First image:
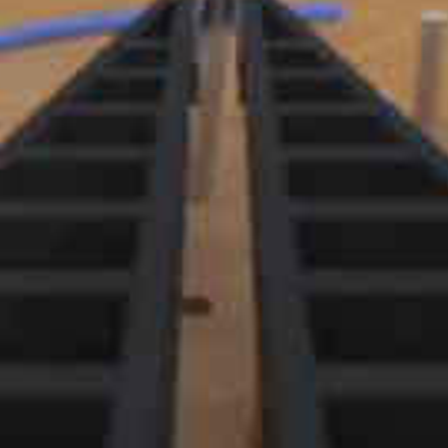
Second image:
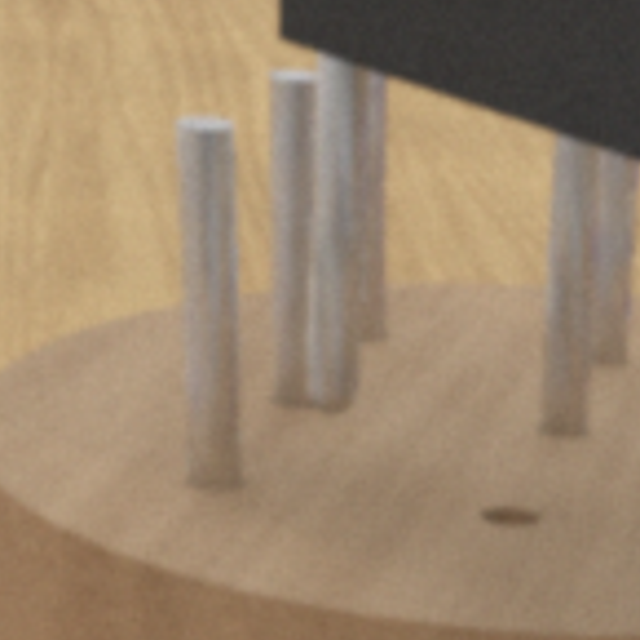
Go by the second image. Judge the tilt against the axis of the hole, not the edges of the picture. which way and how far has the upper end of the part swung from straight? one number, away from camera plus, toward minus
+3°

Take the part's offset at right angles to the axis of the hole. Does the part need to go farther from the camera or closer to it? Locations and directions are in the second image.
Closer to the camera, by 10 mm.

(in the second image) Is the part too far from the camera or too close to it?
Too far from the camera, by 10 mm.

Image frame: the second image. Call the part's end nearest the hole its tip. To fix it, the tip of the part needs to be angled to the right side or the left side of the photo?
It needs to be angled to the right side.

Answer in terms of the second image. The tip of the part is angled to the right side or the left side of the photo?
It is angled to the left side.

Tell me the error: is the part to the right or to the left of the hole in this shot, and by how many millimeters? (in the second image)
To the left, 16 millimeters
